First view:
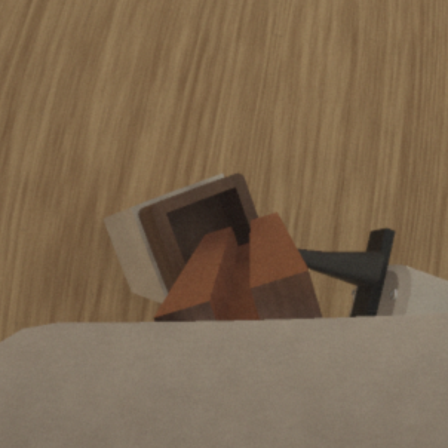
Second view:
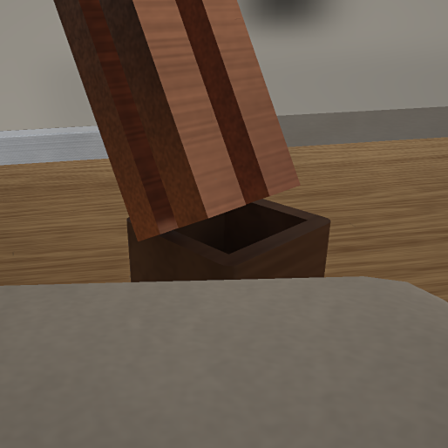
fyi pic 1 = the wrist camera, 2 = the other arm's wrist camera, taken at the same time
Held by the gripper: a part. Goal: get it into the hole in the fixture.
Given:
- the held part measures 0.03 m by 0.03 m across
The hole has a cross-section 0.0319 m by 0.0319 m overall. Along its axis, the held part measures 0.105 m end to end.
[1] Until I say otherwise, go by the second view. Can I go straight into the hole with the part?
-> Not yet. Swing the part's tail end 20.0 degrees right and 20.2 degrees towards the camera, pivoting on its tip. Move the part 2.7 mm right and 15.5 mm away from the camera. Then guide it straight in.
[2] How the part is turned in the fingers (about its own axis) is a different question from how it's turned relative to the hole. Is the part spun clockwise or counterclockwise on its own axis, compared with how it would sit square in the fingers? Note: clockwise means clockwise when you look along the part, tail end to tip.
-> counterclockwise
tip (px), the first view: (252, 258)
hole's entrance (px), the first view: (215, 236)
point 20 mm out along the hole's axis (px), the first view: (236, 235)
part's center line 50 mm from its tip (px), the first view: (253, 291)
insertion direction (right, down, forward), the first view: [-0.46, -0.04, 0.89]
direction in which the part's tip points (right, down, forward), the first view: [-0.02, -0.22, 0.97]
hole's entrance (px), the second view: (226, 219)
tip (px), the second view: (216, 214)
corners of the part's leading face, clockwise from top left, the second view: (137, 241), (222, 211), (300, 185), (208, 218)
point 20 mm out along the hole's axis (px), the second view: (228, 149)
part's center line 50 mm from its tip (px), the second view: (149, 22)
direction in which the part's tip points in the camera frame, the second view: [0.33, 0.94, 0.02]
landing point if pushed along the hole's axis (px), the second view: (216, 241)
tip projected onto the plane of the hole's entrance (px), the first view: (244, 258)
